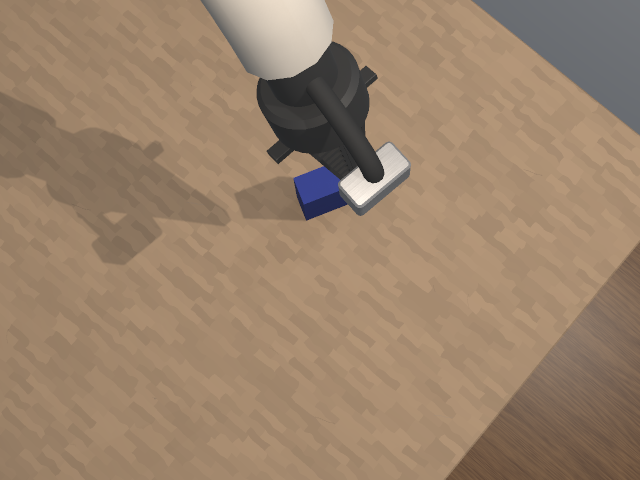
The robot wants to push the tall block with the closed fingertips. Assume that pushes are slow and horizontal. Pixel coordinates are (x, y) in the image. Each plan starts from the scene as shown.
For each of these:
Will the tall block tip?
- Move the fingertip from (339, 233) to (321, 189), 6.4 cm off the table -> Yes.
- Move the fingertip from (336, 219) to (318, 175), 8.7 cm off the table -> Yes.
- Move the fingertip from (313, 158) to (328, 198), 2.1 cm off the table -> No.
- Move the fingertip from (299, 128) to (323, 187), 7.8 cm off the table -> Yes.
